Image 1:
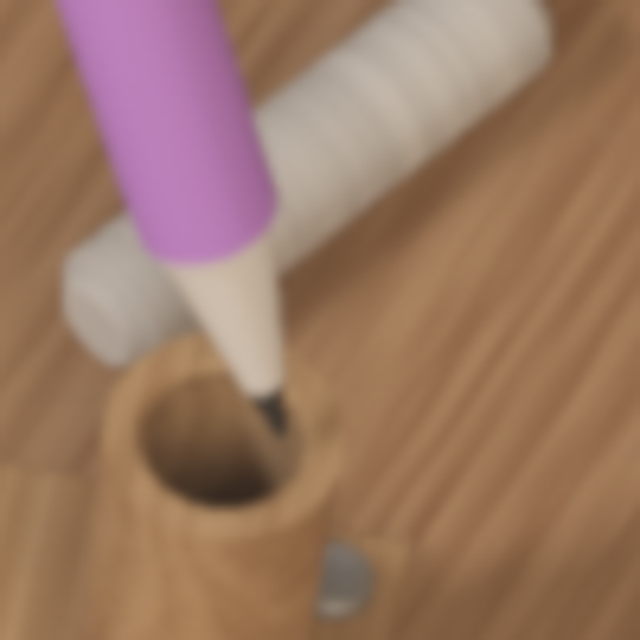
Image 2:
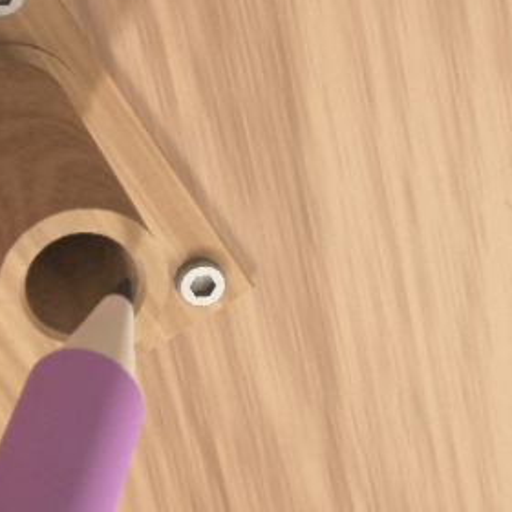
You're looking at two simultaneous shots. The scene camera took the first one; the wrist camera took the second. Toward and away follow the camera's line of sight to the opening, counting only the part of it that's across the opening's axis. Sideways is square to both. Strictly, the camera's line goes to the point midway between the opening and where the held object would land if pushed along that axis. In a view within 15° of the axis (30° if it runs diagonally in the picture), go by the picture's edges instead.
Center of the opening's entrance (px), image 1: (224, 434)
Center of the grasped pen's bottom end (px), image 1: (280, 432)
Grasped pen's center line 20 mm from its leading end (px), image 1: (212, 227)
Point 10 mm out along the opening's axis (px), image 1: (234, 361)
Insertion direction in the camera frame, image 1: [0.04, 0.42, 0.90]
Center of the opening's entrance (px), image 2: (83, 287)
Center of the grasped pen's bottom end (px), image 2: (126, 282)
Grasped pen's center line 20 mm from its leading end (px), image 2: (86, 392)
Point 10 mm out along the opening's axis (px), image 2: (107, 338)
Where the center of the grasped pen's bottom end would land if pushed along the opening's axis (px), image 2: (119, 270)
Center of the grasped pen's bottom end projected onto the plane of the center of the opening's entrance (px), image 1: (277, 451)

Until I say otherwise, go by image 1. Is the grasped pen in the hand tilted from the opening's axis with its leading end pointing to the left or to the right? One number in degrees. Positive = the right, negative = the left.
20

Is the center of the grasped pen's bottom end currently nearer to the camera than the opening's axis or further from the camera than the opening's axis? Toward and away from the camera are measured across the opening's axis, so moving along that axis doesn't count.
Nearer

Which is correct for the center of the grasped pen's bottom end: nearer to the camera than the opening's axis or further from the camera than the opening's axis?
Nearer

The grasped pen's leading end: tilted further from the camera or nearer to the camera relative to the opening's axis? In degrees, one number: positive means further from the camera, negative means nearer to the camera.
-13

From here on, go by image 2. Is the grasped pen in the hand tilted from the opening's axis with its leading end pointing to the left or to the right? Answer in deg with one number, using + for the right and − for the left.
22

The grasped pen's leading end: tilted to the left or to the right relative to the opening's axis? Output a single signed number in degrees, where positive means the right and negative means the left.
22
